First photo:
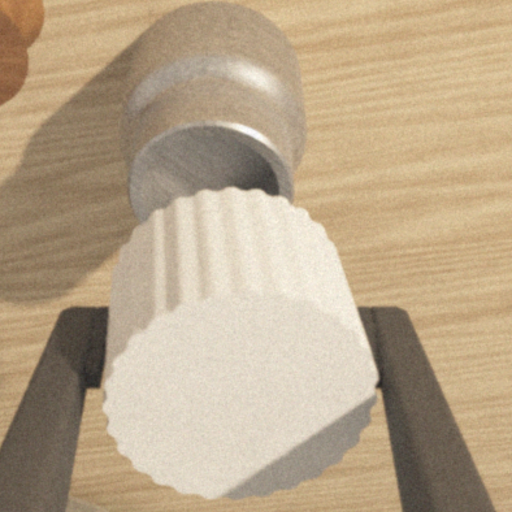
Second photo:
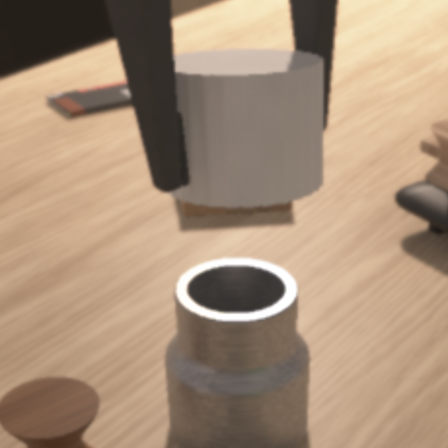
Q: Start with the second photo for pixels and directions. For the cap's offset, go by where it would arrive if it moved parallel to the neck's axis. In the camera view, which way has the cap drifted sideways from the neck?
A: To the right

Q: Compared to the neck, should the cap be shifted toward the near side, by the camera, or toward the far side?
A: Toward the near side, 3 mm.

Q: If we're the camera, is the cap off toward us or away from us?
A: away from us

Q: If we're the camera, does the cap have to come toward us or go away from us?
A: toward us

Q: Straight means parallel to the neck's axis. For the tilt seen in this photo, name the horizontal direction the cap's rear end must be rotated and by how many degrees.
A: Right, 2°

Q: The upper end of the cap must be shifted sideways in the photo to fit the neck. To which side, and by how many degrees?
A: Right, 2°

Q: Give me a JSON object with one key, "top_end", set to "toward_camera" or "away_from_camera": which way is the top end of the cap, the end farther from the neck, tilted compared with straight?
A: {"top_end": "away_from_camera"}

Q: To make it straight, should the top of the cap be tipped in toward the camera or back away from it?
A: It should be tipped 8 degrees in toward the camera.
